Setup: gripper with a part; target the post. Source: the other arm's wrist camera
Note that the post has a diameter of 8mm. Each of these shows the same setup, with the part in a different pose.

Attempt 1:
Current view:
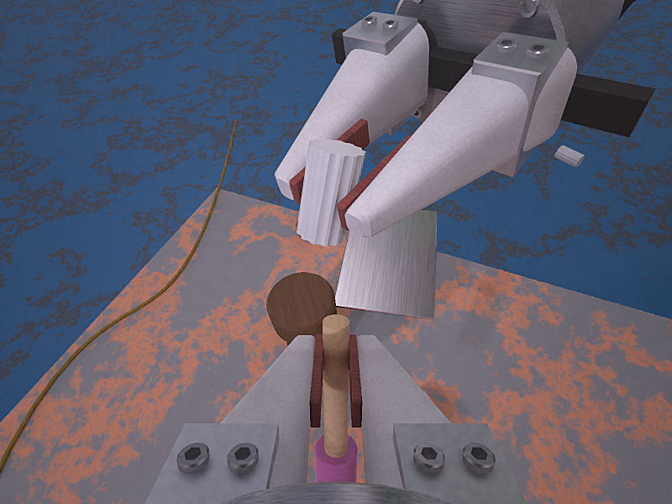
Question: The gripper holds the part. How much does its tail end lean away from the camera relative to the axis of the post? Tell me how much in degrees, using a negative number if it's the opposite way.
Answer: -8
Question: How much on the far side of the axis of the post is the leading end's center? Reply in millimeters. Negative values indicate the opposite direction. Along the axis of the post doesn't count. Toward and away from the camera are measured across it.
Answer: 1.3
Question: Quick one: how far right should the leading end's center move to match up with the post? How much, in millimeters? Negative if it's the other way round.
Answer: 3.8
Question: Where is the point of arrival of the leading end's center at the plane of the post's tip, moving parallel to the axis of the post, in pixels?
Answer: (323, 319)

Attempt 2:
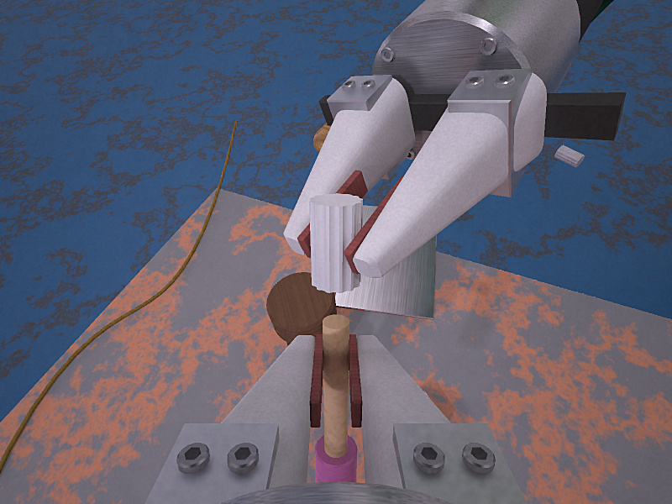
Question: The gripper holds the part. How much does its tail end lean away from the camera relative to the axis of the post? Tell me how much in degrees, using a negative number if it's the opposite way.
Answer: 0
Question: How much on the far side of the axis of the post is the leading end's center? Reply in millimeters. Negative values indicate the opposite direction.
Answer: 0.0
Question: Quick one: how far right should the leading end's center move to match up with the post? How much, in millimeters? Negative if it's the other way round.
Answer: 0.0
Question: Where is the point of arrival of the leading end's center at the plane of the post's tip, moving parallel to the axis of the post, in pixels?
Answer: (336, 321)

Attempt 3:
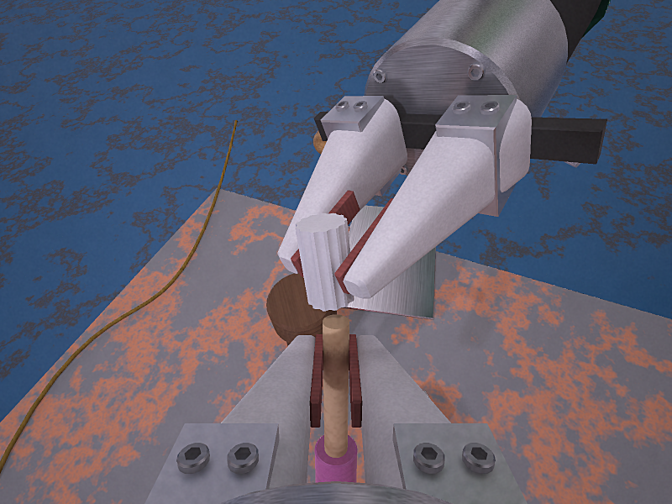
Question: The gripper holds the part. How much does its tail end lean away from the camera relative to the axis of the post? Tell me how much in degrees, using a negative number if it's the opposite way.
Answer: -3
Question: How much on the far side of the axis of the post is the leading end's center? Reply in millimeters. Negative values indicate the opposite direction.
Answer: 1.8
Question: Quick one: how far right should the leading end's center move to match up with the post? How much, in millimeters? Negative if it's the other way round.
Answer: 1.3
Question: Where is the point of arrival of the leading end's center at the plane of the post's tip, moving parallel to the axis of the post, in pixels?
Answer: (331, 318)

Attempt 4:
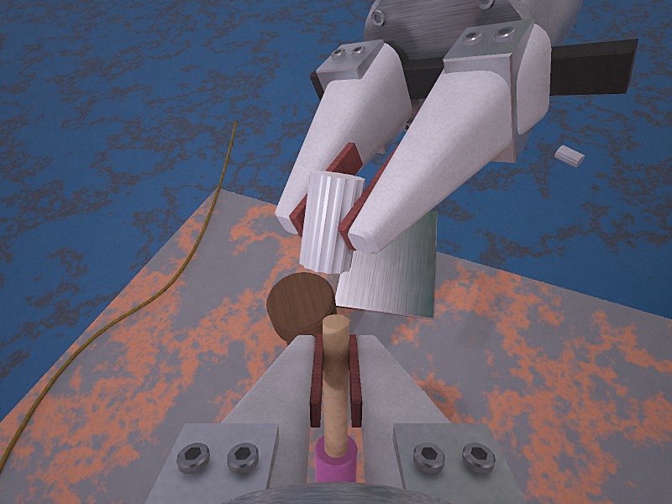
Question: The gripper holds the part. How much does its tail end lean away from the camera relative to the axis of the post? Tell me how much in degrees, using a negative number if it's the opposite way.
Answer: 5
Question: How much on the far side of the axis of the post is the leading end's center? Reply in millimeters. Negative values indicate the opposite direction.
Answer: -3.6
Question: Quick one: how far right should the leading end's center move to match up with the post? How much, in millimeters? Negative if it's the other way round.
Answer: 3.0
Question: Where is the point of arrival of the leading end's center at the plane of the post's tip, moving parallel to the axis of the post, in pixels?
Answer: (325, 328)

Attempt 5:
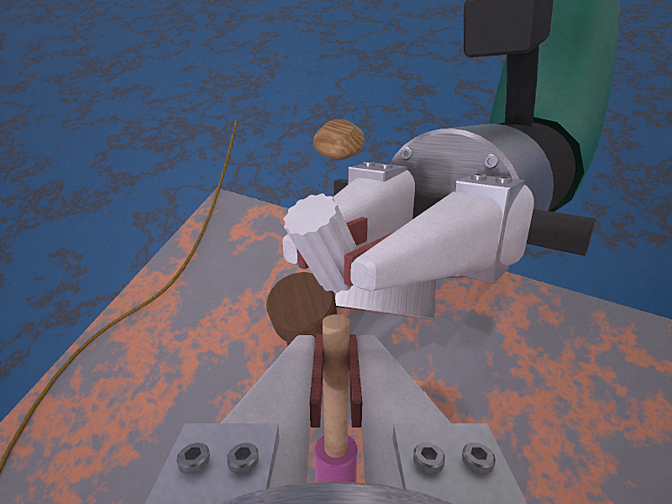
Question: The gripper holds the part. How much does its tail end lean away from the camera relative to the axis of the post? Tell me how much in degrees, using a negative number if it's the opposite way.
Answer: -26
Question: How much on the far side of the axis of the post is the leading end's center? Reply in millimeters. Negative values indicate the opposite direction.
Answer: 1.6
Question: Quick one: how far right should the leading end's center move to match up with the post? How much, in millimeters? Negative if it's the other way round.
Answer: -1.5
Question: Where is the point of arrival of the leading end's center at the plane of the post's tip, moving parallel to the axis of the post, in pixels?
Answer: (340, 318)

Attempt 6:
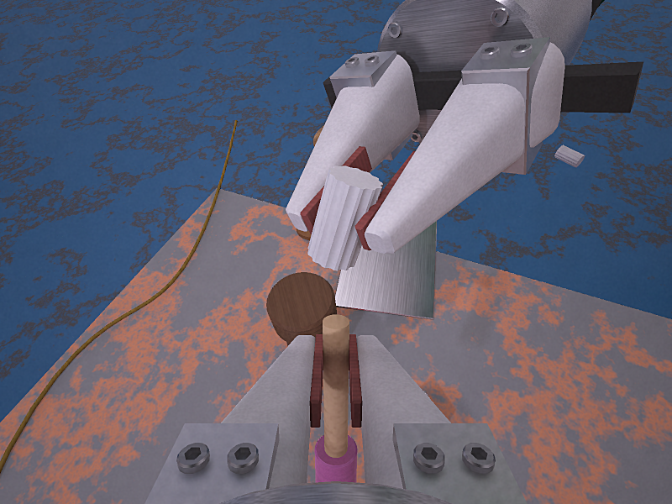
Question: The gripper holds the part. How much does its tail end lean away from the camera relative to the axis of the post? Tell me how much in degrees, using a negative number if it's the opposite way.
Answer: -10
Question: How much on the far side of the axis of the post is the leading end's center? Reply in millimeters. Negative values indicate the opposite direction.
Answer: 1.2
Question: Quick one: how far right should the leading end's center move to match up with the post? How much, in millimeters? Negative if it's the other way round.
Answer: 1.1
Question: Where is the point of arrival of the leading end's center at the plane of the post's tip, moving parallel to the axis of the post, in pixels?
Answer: (332, 319)

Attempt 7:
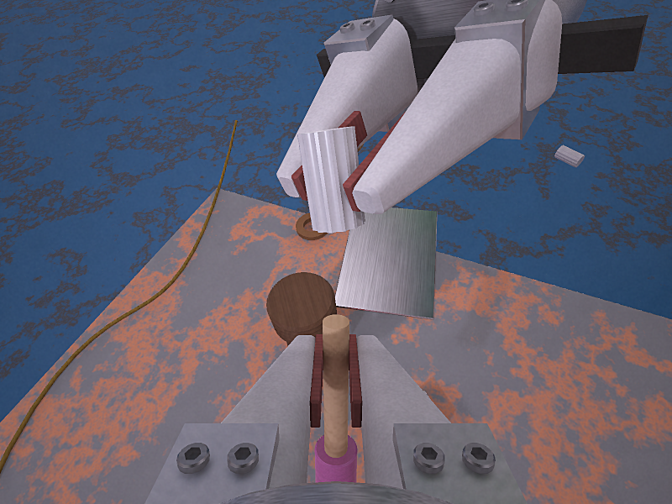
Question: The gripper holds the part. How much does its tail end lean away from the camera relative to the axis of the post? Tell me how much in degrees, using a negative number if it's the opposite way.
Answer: 3
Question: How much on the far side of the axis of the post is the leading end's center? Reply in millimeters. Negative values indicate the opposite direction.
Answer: -1.8
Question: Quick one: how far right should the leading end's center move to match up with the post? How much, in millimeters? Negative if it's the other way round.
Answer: -0.7
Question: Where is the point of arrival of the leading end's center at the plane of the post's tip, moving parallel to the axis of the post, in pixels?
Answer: (338, 325)
